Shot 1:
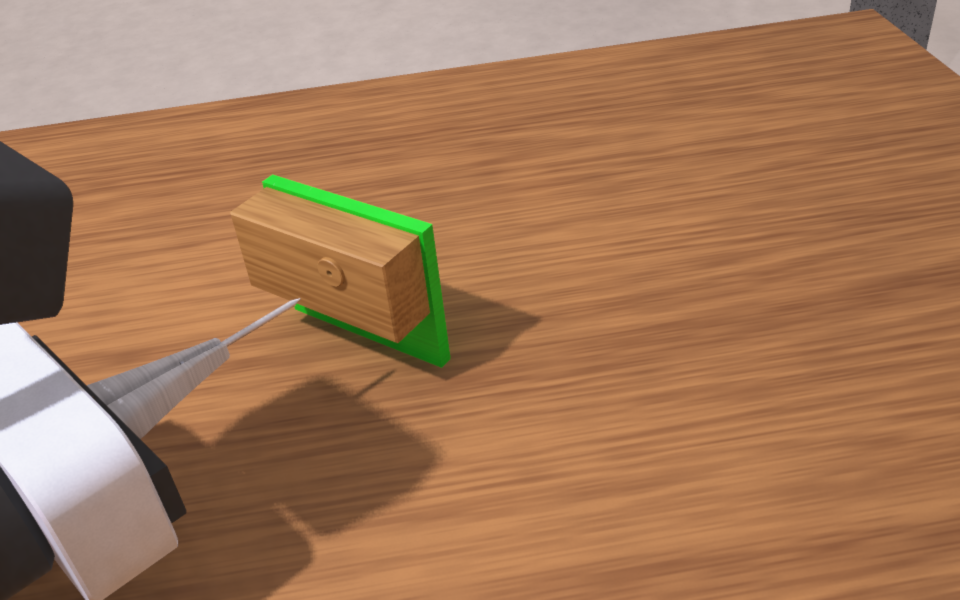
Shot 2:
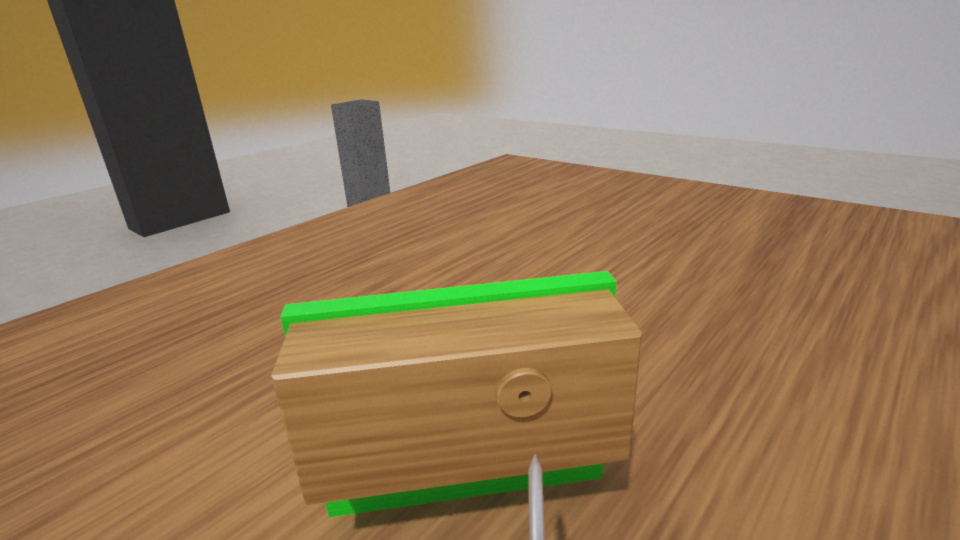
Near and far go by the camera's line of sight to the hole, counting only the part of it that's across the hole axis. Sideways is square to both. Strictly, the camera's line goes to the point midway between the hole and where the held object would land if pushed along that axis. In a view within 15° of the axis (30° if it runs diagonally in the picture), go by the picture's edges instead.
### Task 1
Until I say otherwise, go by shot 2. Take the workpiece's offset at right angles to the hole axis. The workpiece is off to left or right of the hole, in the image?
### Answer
Left

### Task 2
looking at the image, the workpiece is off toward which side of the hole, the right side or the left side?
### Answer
the left side

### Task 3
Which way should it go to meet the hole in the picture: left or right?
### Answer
Right

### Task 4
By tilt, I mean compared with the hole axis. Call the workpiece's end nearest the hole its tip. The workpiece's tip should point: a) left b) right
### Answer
a

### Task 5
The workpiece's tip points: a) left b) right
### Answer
b

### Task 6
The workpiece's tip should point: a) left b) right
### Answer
a

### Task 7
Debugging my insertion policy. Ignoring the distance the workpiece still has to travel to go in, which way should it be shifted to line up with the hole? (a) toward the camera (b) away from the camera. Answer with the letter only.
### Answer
a

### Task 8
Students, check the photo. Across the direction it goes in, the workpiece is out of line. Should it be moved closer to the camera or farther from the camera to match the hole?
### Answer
Closer
